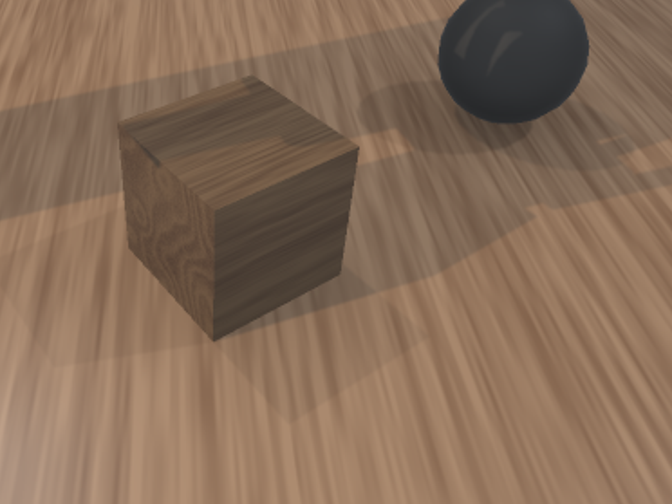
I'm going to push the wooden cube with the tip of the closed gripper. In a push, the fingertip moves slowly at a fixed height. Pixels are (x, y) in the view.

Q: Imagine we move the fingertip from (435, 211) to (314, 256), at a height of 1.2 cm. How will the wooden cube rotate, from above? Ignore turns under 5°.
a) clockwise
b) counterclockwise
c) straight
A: a
